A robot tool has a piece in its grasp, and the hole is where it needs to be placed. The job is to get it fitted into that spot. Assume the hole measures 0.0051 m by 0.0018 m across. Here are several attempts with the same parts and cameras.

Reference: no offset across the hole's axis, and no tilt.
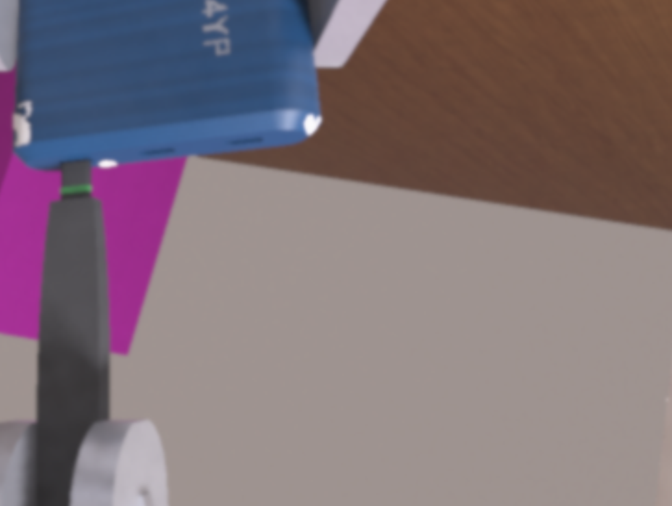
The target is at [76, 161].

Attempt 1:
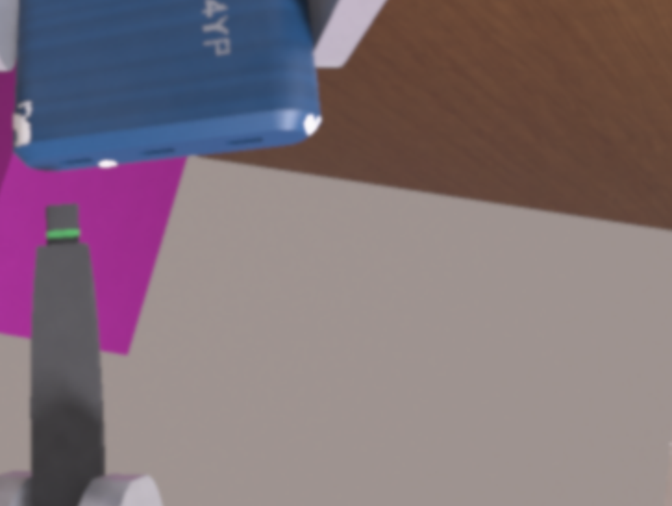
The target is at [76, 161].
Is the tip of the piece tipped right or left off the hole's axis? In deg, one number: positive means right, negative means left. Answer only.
-2

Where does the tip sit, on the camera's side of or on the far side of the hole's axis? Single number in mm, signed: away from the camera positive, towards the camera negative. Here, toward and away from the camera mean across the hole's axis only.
-0.8

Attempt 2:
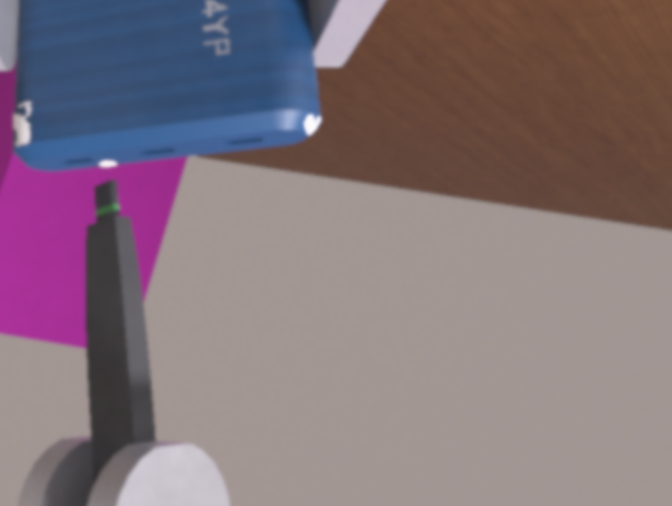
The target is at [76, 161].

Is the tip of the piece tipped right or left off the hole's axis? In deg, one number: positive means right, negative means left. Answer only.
-4

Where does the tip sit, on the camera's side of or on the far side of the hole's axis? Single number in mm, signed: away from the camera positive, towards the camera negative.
1.8

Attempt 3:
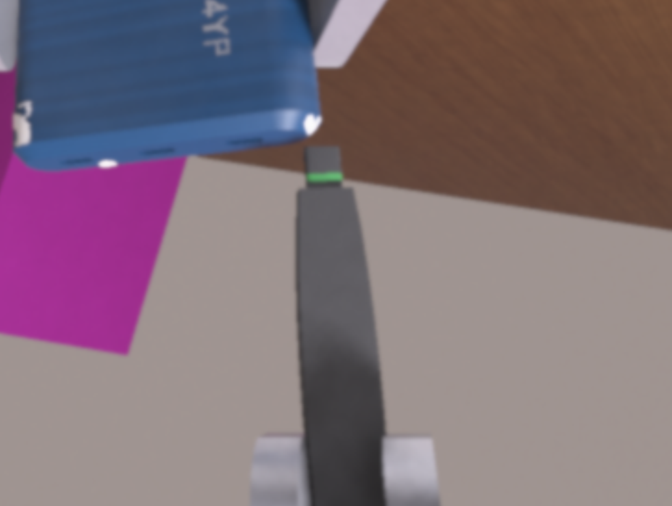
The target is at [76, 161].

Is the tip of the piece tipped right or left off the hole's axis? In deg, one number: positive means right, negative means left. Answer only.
1

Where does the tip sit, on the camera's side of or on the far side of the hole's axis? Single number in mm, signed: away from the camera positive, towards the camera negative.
-8.4

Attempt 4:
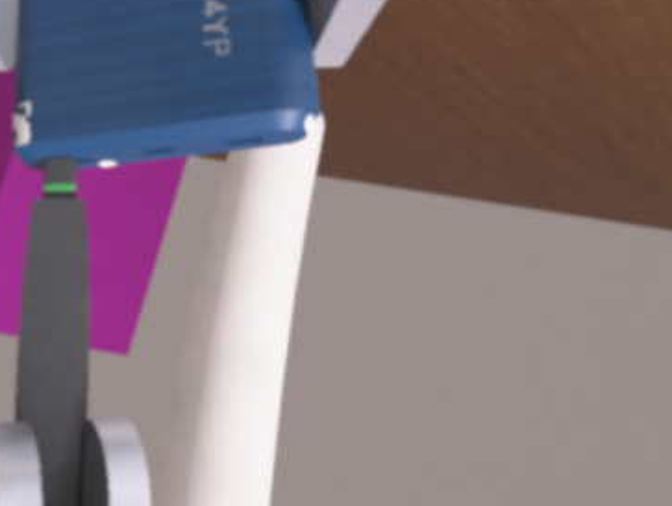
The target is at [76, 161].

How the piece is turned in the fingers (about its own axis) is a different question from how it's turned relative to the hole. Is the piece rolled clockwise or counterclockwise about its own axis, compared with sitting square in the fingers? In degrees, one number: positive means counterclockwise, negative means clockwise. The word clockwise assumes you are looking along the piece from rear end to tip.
32

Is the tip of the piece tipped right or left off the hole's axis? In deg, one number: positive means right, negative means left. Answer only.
1

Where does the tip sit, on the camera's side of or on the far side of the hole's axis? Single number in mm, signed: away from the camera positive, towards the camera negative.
-2.0

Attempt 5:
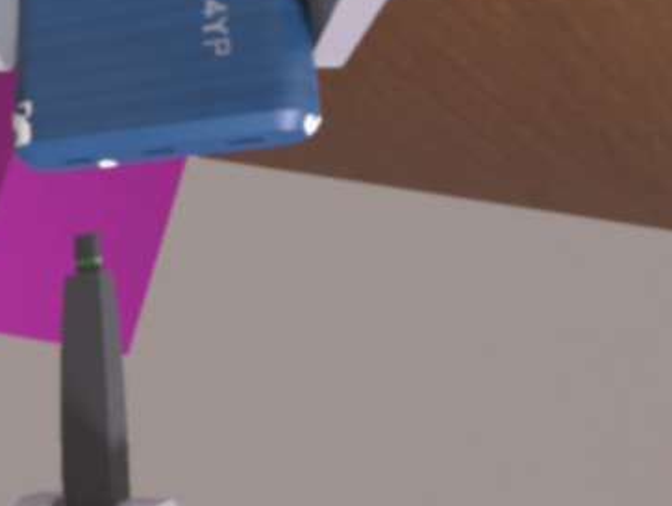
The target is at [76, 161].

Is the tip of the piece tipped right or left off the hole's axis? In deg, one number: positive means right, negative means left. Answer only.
-2

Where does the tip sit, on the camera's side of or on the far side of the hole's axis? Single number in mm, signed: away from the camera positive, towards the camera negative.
3.4

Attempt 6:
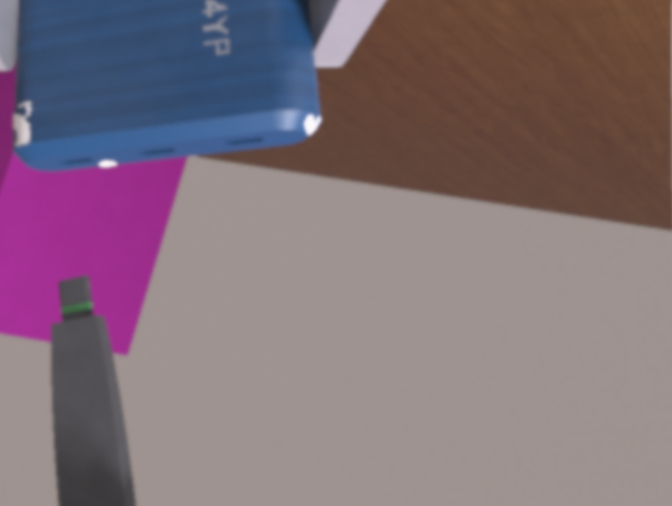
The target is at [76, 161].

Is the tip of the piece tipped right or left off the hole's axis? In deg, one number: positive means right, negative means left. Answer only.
-7

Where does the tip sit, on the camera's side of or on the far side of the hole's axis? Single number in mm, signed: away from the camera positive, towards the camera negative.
1.4

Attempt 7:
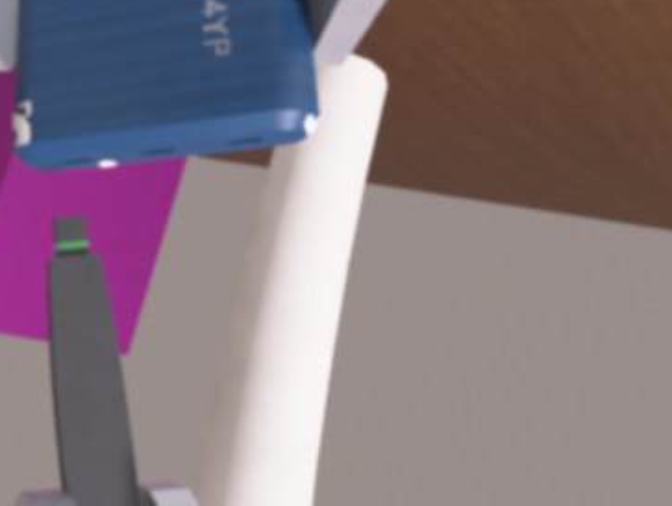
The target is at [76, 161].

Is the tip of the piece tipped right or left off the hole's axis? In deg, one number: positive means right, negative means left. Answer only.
-7

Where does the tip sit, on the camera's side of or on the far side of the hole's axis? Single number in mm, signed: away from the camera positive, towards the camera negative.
-0.7
